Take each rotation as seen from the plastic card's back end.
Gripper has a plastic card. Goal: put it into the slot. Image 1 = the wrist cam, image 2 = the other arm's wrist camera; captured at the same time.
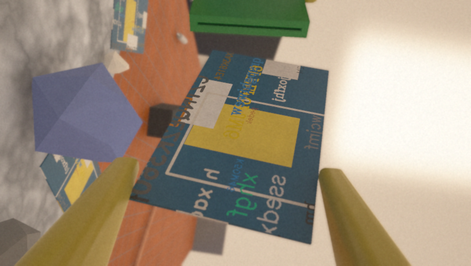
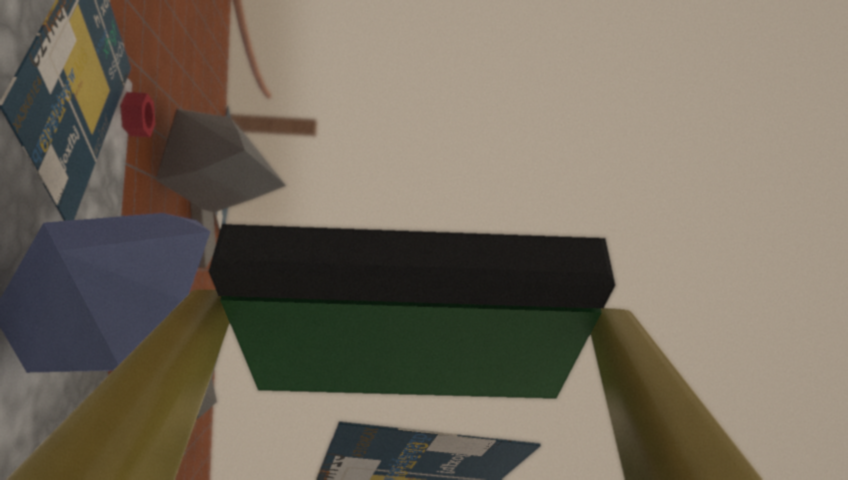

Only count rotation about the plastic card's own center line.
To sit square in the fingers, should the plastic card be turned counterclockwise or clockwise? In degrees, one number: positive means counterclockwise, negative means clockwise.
0
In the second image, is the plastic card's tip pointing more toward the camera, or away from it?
Toward
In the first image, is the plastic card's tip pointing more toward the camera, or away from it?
Away
